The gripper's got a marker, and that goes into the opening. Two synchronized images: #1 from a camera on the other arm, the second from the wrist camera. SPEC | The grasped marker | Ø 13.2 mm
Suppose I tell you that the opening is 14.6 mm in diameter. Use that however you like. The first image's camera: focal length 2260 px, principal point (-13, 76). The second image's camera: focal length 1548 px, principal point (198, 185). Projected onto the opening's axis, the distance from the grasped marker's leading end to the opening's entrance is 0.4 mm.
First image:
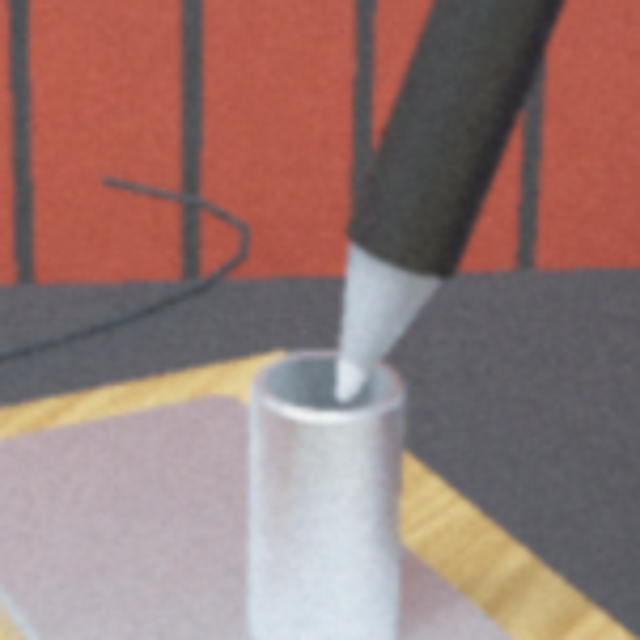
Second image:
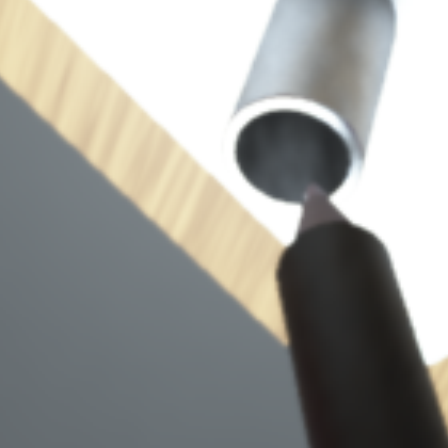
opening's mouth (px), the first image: (327, 382)
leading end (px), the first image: (342, 397)
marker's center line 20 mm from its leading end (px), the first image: (404, 240)
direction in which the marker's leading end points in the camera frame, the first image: [-0.29, 0.91, 0.29]
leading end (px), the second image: (312, 188)
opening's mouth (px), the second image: (291, 157)
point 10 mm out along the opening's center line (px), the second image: (275, 207)
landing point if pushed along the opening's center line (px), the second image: (313, 187)
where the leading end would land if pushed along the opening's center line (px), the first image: (342, 400)
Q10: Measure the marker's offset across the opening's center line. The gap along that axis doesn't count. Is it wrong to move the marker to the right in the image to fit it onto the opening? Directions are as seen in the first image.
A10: Yes
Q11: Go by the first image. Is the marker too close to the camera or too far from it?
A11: Too close
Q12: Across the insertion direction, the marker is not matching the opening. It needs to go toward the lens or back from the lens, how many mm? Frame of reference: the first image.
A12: Back from the lens, 5 mm.
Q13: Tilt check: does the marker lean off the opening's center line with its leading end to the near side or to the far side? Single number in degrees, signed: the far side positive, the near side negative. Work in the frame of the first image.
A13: -4
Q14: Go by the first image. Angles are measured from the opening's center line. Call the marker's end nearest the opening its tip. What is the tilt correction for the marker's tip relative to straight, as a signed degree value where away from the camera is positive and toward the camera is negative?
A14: +4°
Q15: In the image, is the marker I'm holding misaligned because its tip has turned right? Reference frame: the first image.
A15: No
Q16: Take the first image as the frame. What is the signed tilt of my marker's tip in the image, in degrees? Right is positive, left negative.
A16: -18°
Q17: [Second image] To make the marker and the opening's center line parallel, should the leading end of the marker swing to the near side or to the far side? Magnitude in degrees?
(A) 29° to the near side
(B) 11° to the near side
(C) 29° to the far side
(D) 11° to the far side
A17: B
